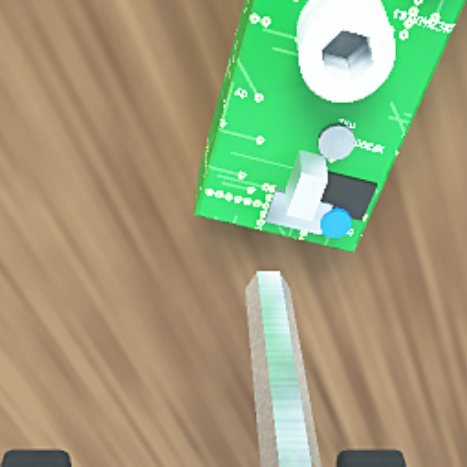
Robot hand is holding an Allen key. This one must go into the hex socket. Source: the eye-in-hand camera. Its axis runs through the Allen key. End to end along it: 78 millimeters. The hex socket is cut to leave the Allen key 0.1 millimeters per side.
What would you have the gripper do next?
Swing the Allen key's rear end 3° to the left and 8° further from the camera, pivoting on its tip. Roll it 14° clockwise, as seen from its rear end. Shift the Allen key 15.9 mm to the right and 36.4 mm nearer to the camera. Then push it straight in.
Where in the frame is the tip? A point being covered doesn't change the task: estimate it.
(267, 287)
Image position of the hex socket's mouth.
(347, 57)
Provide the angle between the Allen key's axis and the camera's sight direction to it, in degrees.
28°
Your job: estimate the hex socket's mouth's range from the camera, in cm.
13.2 cm
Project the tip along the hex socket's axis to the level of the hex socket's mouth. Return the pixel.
(267, 278)
